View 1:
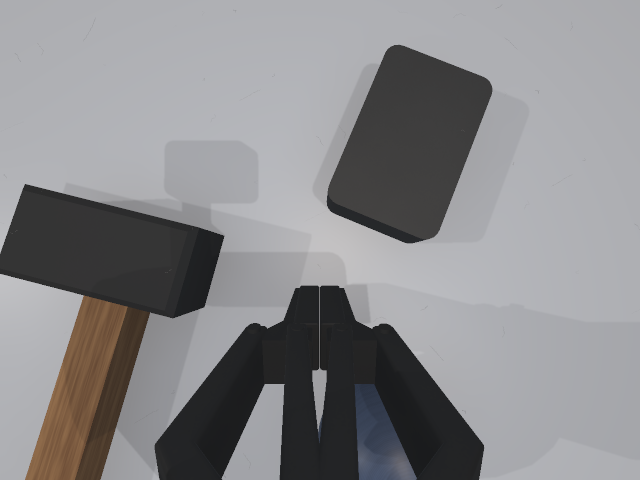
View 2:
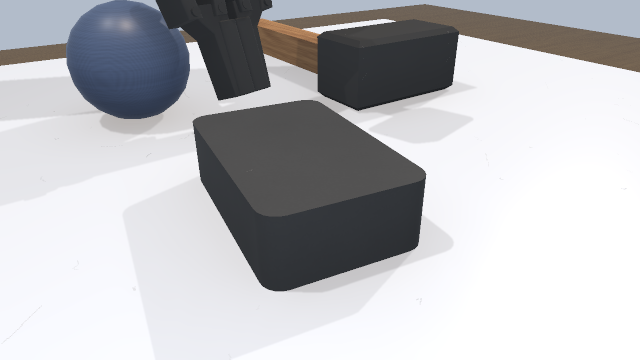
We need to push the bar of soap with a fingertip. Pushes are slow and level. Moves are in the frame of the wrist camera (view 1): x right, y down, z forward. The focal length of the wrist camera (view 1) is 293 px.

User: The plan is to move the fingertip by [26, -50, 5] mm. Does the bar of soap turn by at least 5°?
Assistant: No.
